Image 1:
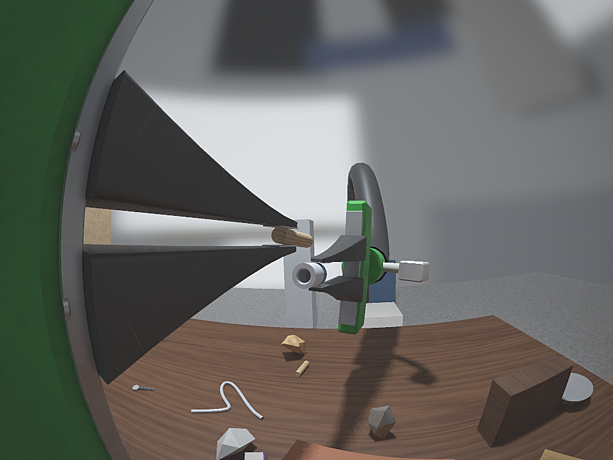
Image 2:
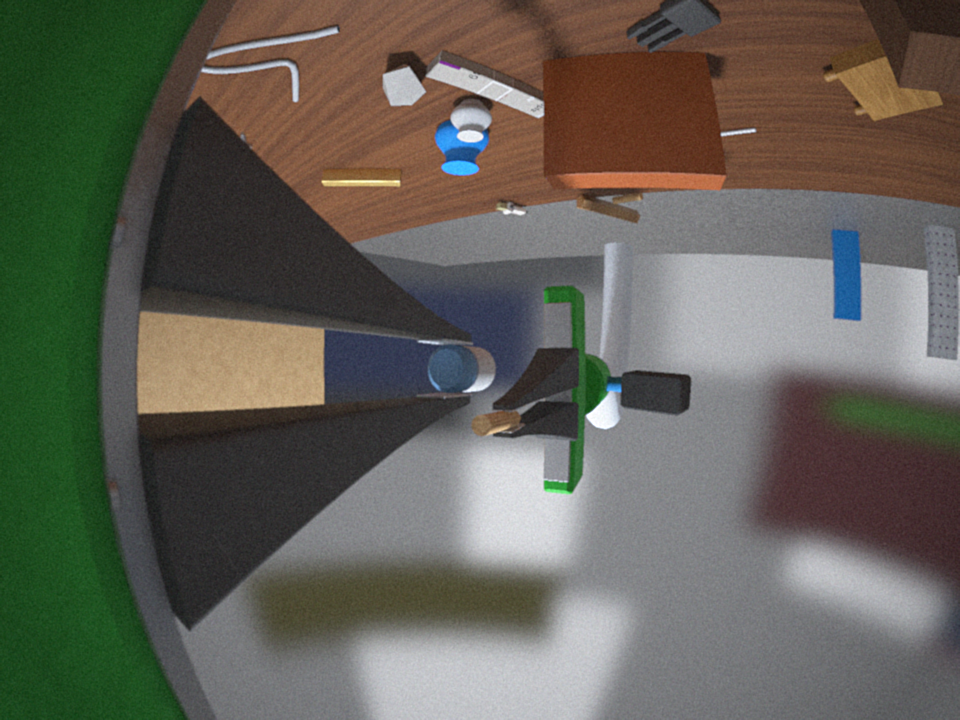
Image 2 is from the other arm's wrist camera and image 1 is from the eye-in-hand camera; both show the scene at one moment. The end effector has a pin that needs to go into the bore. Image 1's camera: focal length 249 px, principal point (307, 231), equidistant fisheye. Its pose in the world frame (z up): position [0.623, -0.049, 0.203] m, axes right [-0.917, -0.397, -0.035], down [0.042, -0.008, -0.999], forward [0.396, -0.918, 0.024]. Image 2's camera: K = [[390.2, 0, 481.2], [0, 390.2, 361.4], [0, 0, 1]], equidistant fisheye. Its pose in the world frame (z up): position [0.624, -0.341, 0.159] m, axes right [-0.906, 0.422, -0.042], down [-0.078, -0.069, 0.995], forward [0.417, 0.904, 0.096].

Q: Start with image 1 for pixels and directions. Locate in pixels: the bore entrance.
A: (303, 276)

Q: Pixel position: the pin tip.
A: (306, 241)

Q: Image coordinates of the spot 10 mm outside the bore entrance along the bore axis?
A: (297, 277)

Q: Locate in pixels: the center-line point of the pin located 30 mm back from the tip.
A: (284, 236)

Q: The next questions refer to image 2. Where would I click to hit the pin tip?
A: (481, 425)

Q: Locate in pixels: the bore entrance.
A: (475, 369)

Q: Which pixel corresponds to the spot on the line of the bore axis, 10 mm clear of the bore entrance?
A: (485, 369)

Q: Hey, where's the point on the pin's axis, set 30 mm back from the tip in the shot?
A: (507, 419)

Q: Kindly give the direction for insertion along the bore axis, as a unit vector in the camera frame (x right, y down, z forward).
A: [-0.42, -0.02, -0.91]

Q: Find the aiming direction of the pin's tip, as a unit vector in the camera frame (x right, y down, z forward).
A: [-0.42, -0.05, -0.91]

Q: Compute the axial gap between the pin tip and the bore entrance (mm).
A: 2.6 mm

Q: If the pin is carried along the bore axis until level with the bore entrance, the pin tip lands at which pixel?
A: (478, 426)

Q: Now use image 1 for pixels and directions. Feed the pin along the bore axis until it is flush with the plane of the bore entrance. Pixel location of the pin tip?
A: (308, 241)

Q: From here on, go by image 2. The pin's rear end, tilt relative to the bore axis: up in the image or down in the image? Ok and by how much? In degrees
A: Down, 1 deg

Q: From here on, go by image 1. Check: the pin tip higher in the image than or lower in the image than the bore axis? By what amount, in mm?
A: Higher, 23.1 mm

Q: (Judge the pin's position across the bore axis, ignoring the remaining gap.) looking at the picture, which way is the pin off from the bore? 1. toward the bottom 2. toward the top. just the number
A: 2
